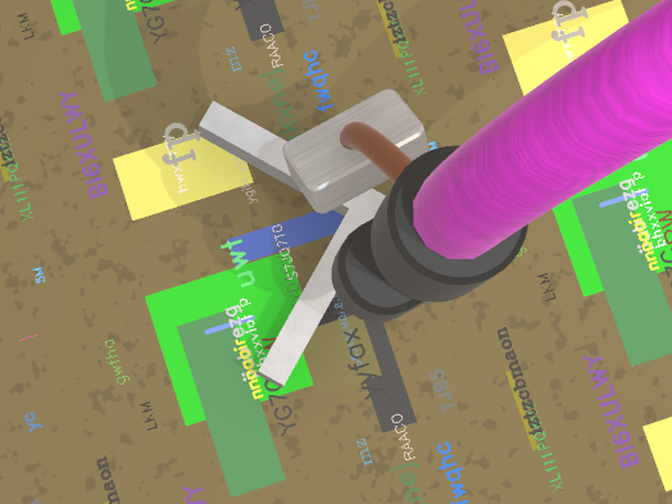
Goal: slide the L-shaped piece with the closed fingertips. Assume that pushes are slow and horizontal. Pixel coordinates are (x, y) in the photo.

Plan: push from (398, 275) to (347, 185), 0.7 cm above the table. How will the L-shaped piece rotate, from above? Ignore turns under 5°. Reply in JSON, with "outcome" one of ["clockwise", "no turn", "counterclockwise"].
{"outcome": "counterclockwise"}
